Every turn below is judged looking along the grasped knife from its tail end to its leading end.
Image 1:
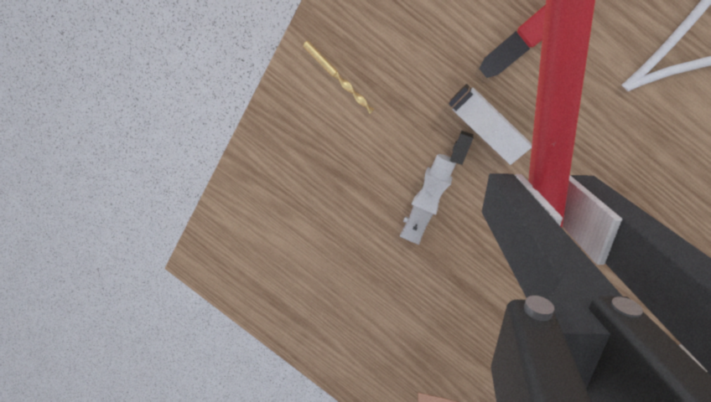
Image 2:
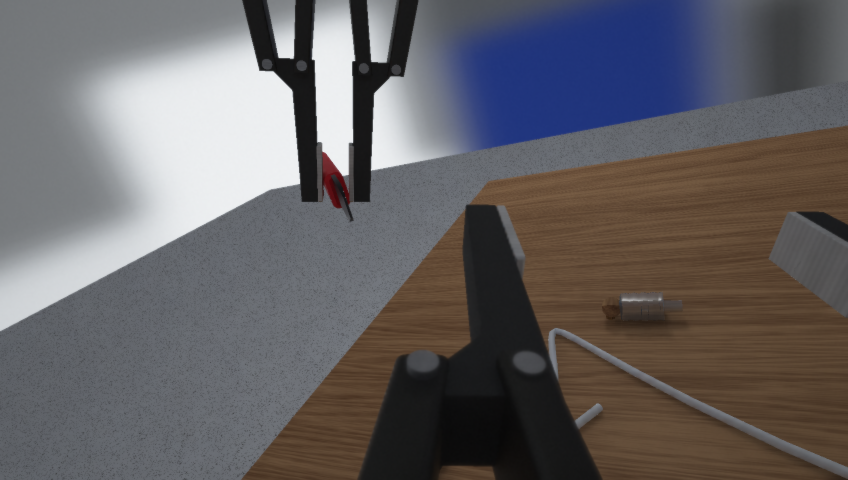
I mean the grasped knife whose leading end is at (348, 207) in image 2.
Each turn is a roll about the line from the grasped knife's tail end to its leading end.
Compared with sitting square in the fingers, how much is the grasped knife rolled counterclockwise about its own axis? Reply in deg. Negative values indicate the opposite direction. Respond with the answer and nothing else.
-18
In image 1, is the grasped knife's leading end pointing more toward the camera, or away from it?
away
